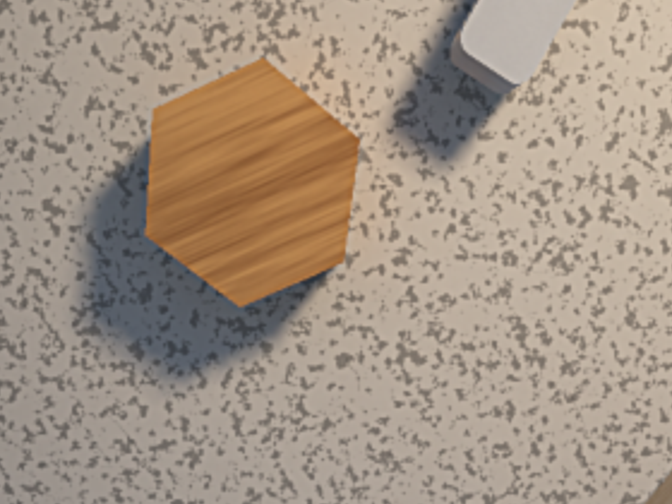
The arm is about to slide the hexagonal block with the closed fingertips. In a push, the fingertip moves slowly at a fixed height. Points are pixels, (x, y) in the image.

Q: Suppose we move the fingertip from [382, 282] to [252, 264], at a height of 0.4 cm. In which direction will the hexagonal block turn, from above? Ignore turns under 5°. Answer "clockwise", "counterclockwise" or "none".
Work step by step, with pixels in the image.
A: In the image, it goes mostly left.
The center of mass is at [253, 189].
The push's line passes below the center of mass.
Pushing left, below the center of mass, turns it clockwise.
Answer: clockwise
